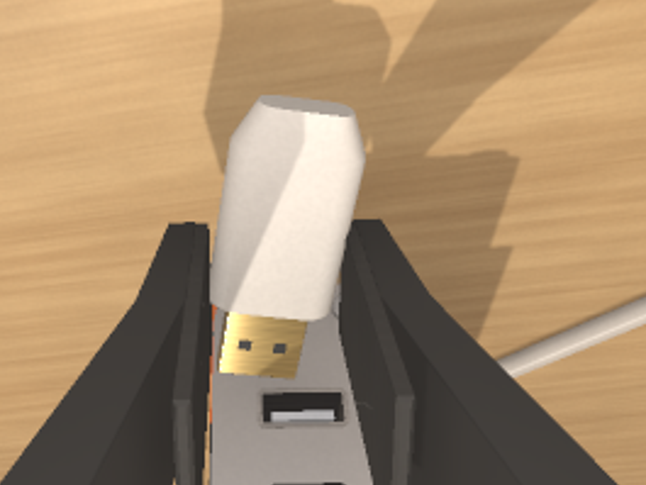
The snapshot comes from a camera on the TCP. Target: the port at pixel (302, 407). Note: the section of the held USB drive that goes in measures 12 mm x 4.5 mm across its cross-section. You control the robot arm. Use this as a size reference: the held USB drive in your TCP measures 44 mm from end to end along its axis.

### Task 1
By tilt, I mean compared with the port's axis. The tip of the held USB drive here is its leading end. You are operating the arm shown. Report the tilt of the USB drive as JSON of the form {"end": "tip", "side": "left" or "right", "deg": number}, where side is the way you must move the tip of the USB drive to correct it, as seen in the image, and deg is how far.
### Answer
{"end": "tip", "side": "right", "deg": 7.9}

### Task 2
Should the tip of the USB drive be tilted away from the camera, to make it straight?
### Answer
Yes

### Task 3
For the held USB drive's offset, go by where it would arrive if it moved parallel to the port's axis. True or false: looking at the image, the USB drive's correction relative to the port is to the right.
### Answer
True

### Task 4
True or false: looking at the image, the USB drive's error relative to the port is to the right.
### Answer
False

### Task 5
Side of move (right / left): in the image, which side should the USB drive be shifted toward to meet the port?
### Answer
Right

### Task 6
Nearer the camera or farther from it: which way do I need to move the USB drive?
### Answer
Nearer the camera.
